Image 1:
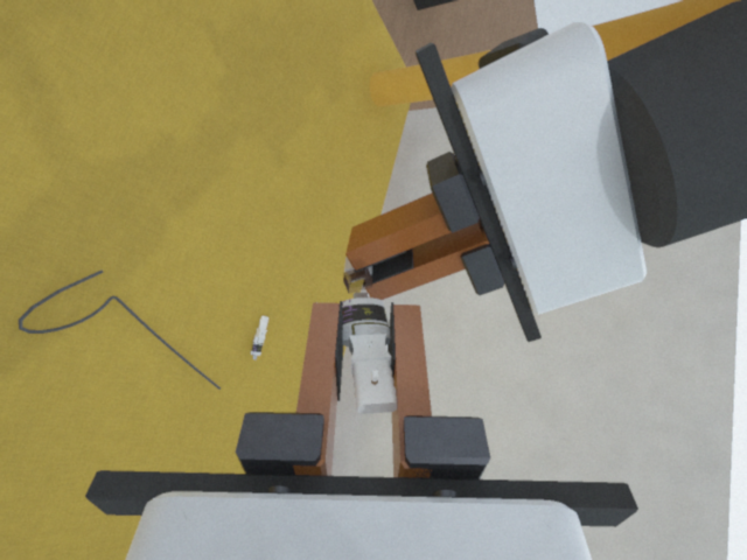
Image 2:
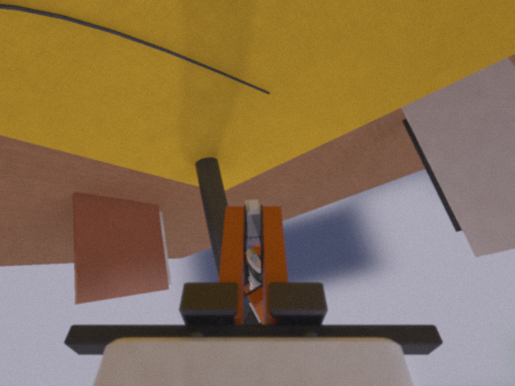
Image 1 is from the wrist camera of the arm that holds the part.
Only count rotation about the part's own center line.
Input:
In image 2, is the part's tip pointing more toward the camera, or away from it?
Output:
toward
